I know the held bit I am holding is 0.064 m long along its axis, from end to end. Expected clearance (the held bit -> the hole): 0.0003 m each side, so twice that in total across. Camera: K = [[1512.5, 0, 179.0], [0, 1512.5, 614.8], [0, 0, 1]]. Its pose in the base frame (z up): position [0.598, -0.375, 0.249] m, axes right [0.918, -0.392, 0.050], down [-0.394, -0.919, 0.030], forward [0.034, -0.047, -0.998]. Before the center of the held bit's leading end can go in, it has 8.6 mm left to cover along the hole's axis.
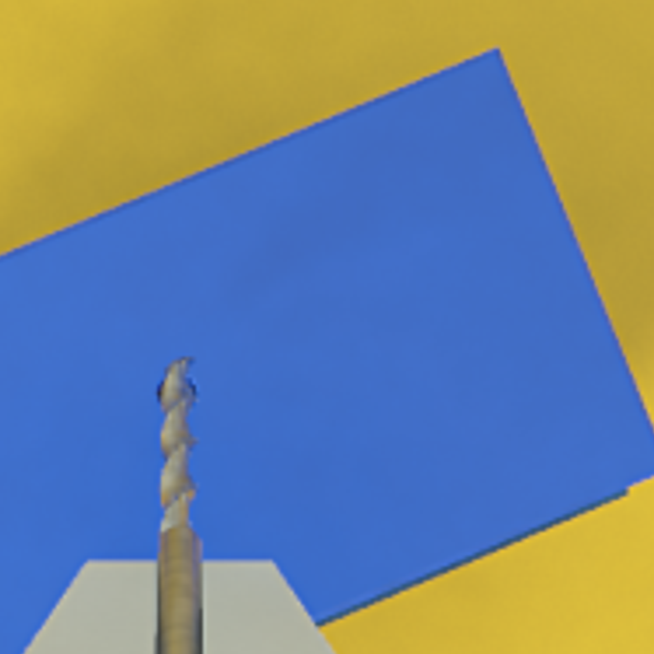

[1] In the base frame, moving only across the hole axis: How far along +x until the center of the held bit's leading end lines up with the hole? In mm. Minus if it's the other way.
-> -1
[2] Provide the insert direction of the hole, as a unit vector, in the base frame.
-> [0.00, 0.00, -1.00]
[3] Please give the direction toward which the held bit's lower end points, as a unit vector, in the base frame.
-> [0.25, 0.49, -0.84]
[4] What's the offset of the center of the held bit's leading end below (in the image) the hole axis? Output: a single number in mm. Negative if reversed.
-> -2
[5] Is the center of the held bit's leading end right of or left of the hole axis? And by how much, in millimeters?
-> 0 mm
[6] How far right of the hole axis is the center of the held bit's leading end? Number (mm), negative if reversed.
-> 0
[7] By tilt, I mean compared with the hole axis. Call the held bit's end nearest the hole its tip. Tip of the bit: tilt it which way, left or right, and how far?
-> 2° to the left
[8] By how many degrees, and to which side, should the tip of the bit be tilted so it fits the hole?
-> 2° to the left
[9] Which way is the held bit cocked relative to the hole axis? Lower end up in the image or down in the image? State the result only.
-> Up
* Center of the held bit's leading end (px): (179,366)
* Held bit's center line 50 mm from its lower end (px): (179,642)
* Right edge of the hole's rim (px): (196,393)
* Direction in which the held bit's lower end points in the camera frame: [0.00, -0.57, 0.82]
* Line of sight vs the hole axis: 7°
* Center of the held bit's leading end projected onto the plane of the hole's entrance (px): (175,376)
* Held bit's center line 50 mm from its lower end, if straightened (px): (213,274)
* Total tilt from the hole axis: 33°
